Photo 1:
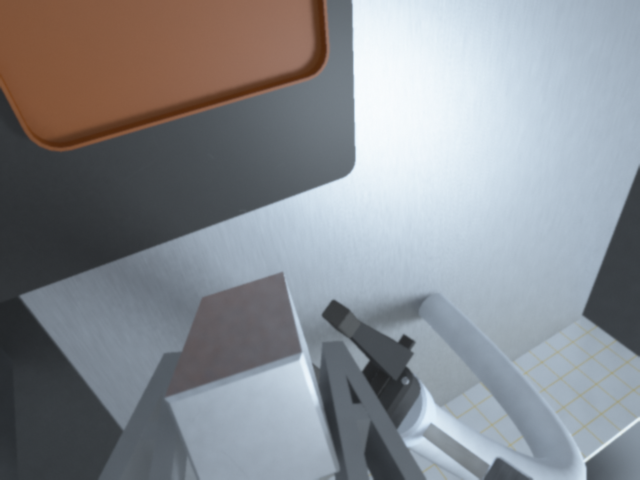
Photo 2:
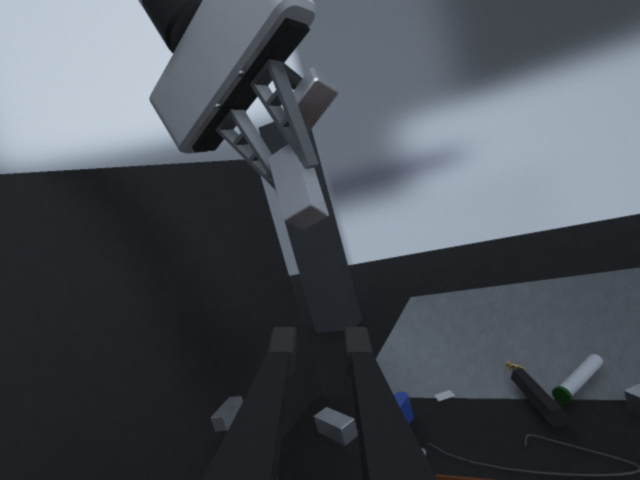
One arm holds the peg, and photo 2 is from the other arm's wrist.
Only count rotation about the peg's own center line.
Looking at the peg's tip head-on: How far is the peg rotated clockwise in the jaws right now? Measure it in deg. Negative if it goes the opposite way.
16
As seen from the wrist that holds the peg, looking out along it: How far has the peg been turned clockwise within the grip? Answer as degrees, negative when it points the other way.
-16
